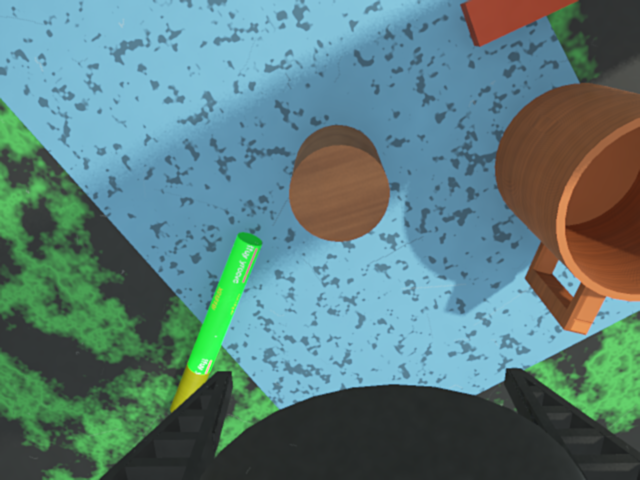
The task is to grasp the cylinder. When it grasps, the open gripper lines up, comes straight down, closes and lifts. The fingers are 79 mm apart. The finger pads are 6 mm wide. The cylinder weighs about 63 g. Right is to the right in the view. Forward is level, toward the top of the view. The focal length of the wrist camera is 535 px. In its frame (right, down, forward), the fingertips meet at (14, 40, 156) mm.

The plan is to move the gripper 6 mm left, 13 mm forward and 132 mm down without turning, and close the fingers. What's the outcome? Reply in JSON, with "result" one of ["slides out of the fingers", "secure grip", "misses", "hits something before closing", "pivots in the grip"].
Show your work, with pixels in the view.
Open fingertips: (260, 197) and (416, 194)
Their height above the table: 46 mm
Way in: clear.
The fingers overlap it by 8 mm from their tips.
Width at the pads: 49 mm
Once gripped, the pads press on it head-on.
Weight: about 63 g
Center of mass: (338, 180), 3 mm horizontally from the middle of where it's gripped
The pads can hold that.
Answer: {"result": "secure grip"}
